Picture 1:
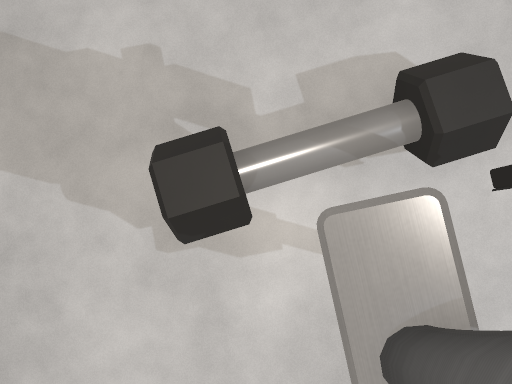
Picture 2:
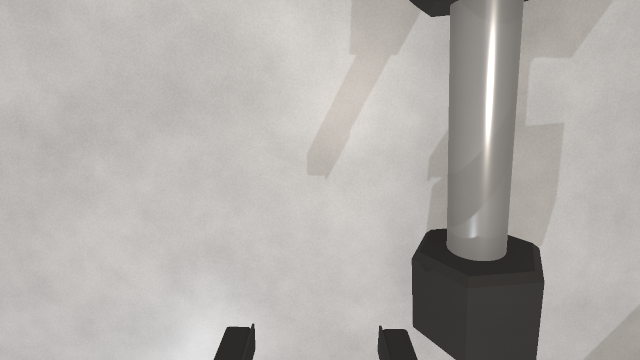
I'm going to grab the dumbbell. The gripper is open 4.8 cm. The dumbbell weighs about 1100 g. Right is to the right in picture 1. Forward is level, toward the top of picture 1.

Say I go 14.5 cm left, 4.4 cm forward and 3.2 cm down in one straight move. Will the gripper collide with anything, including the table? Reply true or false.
true
